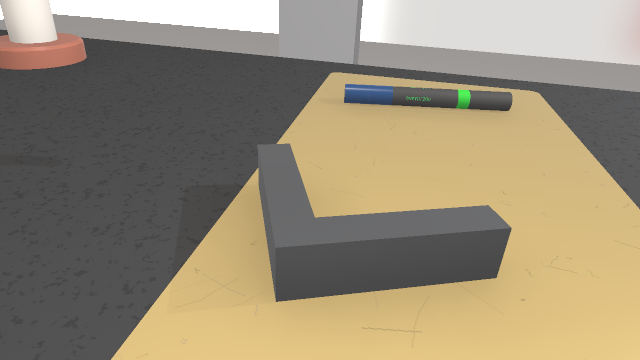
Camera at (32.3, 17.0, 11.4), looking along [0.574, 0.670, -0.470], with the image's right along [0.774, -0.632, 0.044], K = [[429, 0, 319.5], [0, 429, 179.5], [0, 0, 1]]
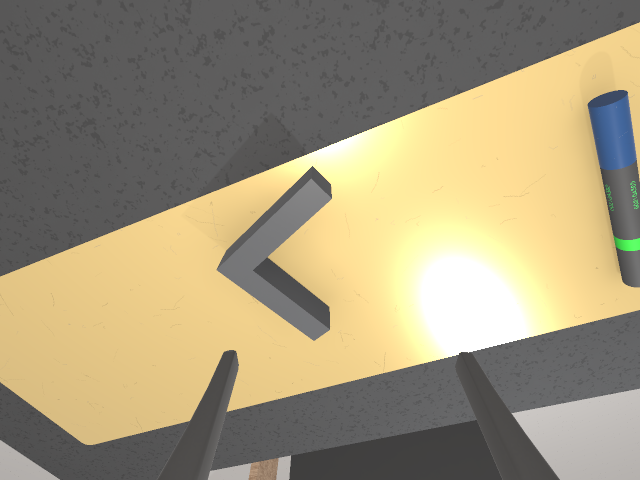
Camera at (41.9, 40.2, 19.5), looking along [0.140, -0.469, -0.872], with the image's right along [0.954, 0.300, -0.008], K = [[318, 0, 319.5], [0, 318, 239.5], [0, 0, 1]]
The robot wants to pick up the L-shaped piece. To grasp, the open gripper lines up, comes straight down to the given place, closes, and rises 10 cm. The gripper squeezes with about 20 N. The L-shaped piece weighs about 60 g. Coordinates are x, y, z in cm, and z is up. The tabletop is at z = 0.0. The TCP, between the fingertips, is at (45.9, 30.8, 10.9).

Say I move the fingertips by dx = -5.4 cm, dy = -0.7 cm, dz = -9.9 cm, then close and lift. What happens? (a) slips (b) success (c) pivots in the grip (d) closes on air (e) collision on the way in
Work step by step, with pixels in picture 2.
Open fingertips: (189, 223) and (321, 224)
Their height above the table: 1.0 cm
Way in: clear.
The fingers overlap it by 1.5 cm from their tips.
Width at the pads: 2.7 cm
Once gripped, the pads press on it head-on.
Weight: about 60 g
Center of mass: (279, 261), 2.7 cm horizontally from the middle of where it's gripped
The pads can hold that.
Answer: b
